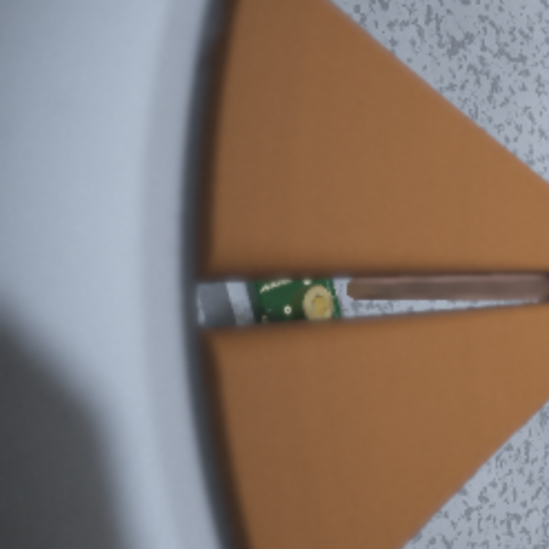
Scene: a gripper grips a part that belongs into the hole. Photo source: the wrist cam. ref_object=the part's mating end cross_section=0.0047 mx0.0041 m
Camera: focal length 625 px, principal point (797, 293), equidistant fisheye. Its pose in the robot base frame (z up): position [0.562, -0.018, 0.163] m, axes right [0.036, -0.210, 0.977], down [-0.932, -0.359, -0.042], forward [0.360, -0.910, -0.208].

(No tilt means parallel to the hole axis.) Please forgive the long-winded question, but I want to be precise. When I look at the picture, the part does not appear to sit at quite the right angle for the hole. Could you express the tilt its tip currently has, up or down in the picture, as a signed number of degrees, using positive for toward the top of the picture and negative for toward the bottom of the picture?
+2°
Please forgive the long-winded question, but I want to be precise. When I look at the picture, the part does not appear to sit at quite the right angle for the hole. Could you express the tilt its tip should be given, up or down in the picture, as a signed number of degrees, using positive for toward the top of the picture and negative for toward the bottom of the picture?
-2°
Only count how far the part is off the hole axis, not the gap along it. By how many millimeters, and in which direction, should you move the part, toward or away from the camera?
2.6 mm toward the camera
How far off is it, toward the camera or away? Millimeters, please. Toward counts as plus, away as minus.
-2.6 mm
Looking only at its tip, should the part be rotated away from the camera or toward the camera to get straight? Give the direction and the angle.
Toward the camera, 5°
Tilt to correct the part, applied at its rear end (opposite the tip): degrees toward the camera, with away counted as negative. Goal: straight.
-5°
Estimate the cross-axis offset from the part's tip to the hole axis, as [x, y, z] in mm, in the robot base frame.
[-4.0, 1.1, 0.0]
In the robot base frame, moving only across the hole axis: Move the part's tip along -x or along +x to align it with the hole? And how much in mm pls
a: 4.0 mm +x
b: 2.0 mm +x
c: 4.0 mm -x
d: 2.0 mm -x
c
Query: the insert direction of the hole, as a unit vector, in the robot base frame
[0.00, 0.00, -1.00]
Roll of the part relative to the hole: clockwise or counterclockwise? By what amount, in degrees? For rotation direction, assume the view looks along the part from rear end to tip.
Hard to tell from this view: probably between 45° clockwise and 11° clockwise. A closer look or another angle would help.
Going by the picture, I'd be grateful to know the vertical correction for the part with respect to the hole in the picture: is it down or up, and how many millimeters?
Down, 3.2 mm
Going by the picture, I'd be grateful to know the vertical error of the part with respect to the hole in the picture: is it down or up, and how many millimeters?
Up, 3.2 mm
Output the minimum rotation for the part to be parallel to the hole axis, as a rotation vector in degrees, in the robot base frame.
[4, 4, 0]
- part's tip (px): (352, 288)
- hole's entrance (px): (319, 305)
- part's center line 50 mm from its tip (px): (504, 287)
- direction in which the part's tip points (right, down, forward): [-0.96, 0.00, 0.29]
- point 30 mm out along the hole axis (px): (398, 300)
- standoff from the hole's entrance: 10.9 mm
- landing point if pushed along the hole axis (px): (327, 291)
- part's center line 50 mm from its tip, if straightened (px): (519, 275)
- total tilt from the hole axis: 5°
